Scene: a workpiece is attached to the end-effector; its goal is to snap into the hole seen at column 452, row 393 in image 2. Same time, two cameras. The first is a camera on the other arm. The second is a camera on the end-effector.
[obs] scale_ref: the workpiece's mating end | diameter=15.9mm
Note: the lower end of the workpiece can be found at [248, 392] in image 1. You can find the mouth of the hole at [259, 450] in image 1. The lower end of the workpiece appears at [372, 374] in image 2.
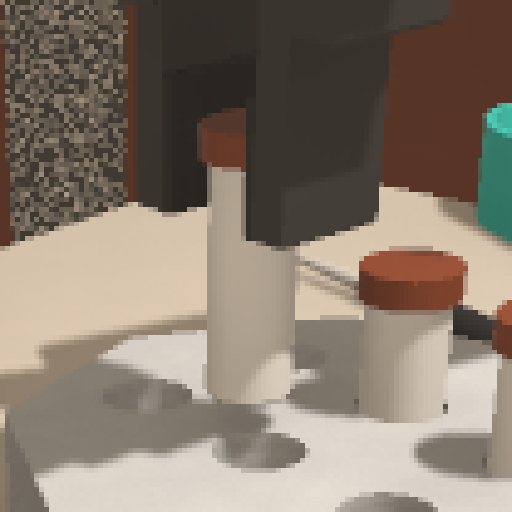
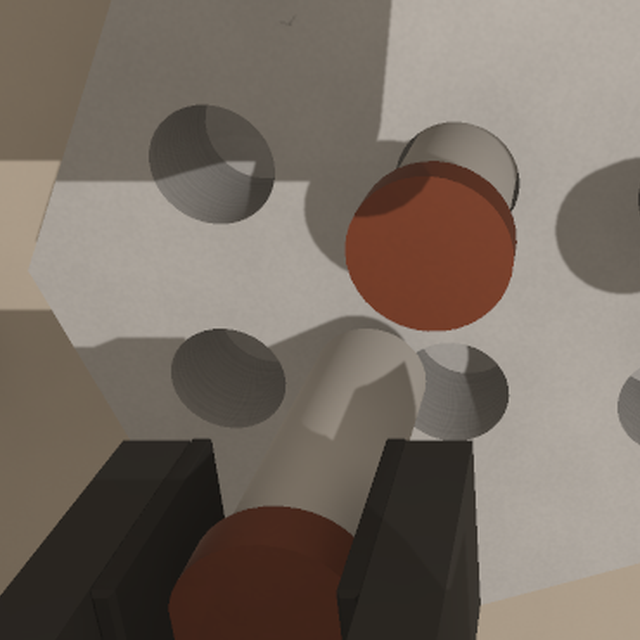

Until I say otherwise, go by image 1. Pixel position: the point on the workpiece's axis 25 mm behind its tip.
[252, 256]

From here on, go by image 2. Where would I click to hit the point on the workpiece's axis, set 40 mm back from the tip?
[291, 569]

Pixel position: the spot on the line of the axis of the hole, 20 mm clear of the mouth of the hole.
[433, 472]

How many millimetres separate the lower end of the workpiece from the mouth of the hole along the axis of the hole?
6.1 mm

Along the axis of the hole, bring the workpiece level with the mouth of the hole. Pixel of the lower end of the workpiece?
[380, 353]

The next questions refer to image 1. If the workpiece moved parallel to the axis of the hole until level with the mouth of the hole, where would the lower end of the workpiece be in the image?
[247, 424]

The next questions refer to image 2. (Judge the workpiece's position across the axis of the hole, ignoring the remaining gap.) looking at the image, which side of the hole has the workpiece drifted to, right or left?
left

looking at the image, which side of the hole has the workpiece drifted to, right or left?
left

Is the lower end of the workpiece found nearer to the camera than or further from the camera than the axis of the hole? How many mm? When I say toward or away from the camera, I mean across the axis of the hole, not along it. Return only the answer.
Nearer, 3.1 mm

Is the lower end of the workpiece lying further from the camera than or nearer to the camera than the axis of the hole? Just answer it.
Nearer

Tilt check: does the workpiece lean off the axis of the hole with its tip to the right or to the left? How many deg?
0°

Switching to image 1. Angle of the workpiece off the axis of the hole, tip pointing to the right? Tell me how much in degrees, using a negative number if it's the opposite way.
0
